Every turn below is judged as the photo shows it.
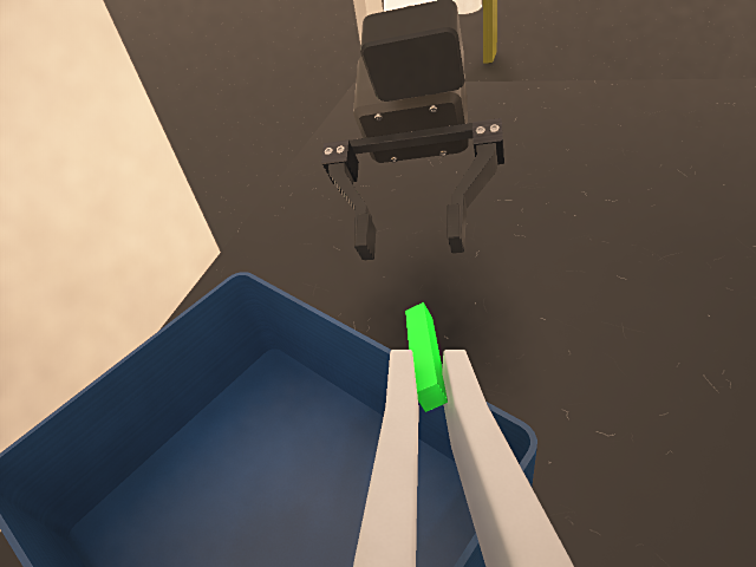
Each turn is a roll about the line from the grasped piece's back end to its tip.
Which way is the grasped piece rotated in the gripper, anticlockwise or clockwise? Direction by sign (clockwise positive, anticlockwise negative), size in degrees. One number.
-29

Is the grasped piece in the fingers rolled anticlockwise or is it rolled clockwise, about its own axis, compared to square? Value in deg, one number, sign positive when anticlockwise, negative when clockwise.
29
